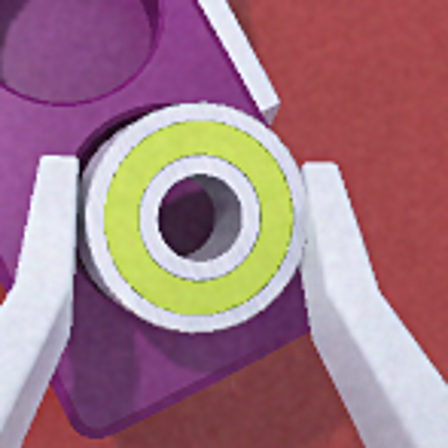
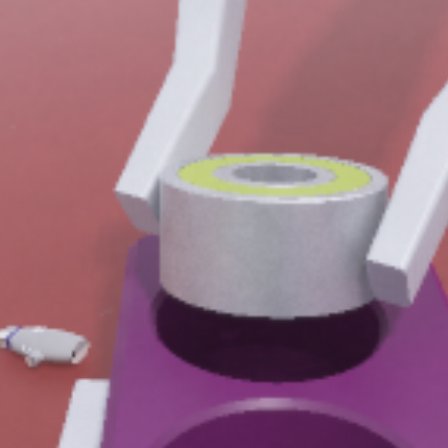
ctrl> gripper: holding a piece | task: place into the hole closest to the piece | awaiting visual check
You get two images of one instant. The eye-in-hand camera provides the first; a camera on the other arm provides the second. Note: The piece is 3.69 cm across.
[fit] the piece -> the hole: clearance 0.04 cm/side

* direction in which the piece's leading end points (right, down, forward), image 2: [0.02, 0.95, 0.30]
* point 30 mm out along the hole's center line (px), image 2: [277, 144]
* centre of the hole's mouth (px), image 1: [168, 208]
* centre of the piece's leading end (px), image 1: [177, 217]
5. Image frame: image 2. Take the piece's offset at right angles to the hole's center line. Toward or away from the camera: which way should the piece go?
Toward the camera
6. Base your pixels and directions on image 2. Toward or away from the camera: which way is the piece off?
Away from the camera
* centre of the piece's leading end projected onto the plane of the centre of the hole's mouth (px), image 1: [173, 221]
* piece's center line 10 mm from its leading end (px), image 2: [273, 220]
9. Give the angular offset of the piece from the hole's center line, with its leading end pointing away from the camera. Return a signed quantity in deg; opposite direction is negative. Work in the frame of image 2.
-10
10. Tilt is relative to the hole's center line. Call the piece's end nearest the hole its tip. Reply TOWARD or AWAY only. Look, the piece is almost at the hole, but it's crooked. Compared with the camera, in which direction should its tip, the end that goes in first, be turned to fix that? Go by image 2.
AWAY
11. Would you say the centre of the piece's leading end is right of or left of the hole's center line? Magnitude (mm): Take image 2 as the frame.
0 mm
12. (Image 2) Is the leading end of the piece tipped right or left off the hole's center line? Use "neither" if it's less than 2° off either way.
neither
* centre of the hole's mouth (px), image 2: [268, 314]
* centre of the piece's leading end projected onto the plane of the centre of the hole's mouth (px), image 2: [269, 307]
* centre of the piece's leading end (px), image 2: [271, 278]
